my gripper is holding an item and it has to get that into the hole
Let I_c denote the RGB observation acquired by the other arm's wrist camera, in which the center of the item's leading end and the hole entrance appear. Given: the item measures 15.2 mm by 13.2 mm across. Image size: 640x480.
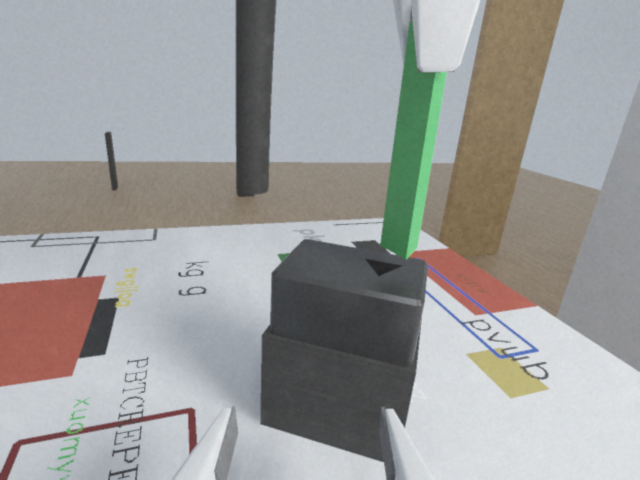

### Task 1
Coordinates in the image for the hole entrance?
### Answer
x=382, y=266
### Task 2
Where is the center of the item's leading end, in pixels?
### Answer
x=400, y=250
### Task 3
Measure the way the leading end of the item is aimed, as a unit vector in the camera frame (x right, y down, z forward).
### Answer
[-0.07, 0.94, 0.35]
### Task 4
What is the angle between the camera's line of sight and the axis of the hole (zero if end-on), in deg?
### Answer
65
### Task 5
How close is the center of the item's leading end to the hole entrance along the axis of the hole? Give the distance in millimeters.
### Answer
8.7 mm
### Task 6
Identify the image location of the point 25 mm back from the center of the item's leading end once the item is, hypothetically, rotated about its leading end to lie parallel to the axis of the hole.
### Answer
x=411, y=188
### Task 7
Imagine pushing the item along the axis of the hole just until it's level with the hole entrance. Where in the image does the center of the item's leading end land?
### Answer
x=397, y=270
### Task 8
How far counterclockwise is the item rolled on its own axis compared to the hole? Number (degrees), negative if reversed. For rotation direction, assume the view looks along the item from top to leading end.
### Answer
17
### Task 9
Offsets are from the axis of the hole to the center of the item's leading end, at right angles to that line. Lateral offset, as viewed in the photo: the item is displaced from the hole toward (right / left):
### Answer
Right
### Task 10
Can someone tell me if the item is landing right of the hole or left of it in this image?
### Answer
It's landing right of it.
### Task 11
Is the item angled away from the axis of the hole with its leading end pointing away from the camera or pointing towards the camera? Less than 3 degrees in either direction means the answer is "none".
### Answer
none
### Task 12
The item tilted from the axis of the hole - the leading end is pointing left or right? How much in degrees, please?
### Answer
0 degrees
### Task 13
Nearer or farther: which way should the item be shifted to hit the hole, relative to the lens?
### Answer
Farther
